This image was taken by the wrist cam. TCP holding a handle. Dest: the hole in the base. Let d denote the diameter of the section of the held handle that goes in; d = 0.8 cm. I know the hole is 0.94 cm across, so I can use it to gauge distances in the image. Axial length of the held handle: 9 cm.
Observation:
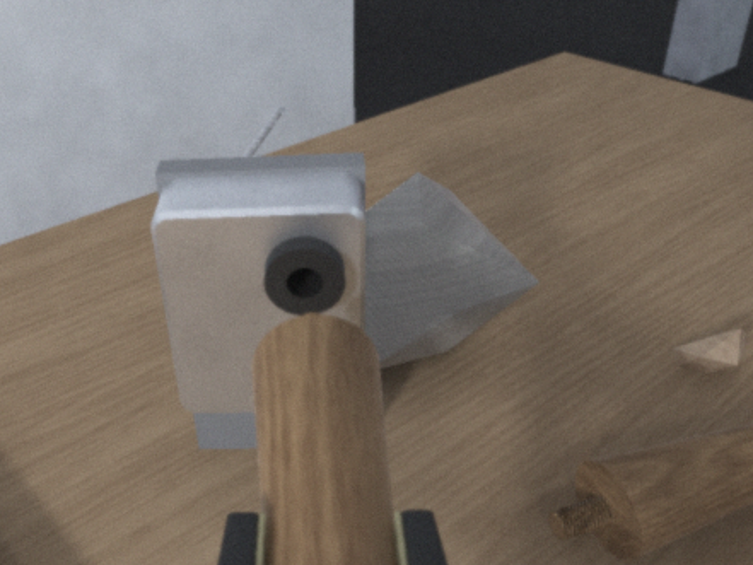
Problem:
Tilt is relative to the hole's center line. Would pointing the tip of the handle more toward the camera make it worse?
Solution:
No
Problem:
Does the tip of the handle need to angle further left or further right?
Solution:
Further right
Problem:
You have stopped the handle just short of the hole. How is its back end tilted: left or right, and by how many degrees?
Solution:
Right, 2°
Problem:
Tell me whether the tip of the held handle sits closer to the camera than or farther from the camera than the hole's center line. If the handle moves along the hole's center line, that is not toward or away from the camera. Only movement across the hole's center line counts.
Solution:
farther
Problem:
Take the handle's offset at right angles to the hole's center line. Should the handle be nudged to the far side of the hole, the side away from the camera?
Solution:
No
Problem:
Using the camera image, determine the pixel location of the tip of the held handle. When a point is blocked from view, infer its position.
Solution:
(312, 326)
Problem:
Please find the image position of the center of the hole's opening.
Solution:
(304, 283)
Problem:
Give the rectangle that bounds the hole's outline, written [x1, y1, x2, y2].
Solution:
[286, 268, 323, 298]
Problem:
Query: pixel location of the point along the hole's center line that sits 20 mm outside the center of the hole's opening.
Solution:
(304, 334)
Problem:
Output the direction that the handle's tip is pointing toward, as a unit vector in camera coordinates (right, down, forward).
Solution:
[0.00, -0.42, 0.91]
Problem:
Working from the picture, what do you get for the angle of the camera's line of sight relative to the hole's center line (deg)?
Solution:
36 degrees
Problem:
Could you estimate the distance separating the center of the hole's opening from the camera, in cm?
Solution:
18.5 cm
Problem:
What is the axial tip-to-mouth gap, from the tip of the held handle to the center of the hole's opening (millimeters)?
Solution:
15 mm
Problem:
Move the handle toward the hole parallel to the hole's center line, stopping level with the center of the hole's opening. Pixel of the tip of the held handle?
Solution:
(311, 288)
